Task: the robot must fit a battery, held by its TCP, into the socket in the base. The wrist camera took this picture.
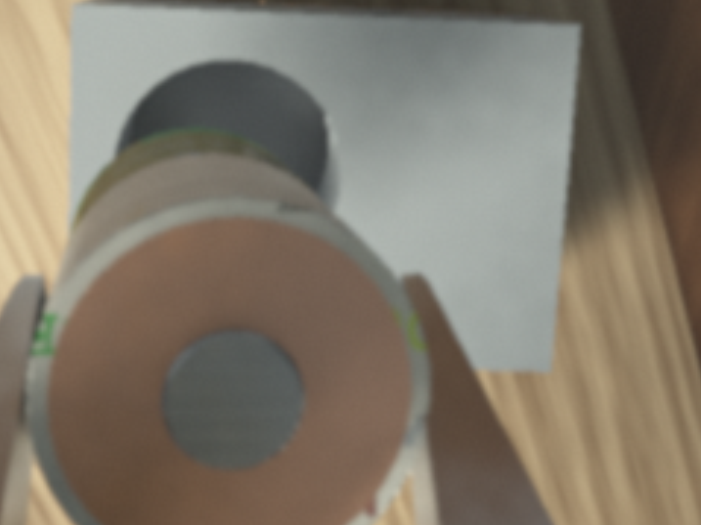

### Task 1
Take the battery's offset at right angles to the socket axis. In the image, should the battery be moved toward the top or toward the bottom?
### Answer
Top

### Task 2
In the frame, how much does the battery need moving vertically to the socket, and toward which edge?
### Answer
7 mm, toward the top edge

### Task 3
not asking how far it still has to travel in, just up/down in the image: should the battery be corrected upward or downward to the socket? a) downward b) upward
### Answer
b

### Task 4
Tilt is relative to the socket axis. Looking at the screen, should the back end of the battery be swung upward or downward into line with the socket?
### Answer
downward

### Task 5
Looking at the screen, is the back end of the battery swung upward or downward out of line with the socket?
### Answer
upward

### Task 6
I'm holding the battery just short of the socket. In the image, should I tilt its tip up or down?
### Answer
Up

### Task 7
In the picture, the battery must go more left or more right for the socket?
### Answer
More right

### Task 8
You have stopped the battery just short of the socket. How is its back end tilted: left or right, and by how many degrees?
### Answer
Right, 5°
